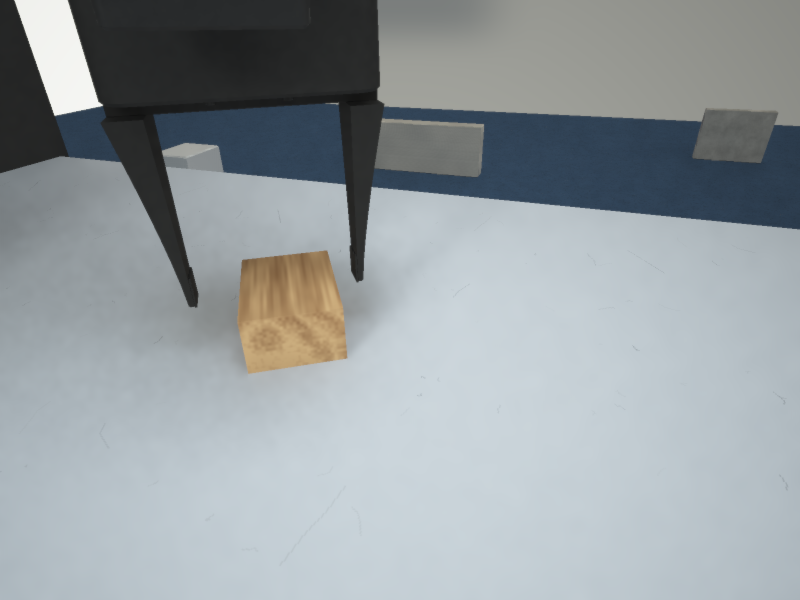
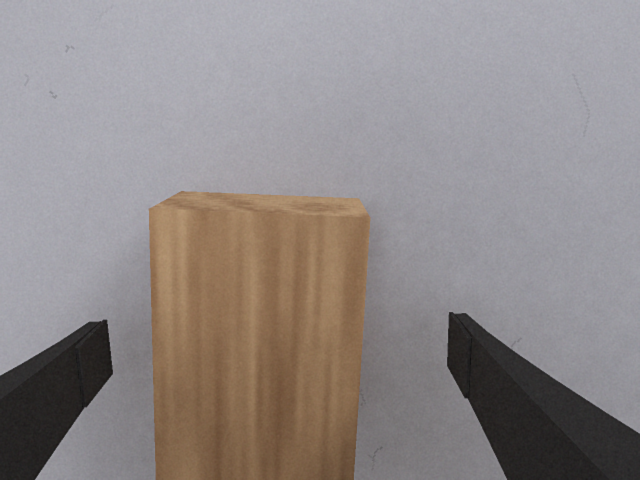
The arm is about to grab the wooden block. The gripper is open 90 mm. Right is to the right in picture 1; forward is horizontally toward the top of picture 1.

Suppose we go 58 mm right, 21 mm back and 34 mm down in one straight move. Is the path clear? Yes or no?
No
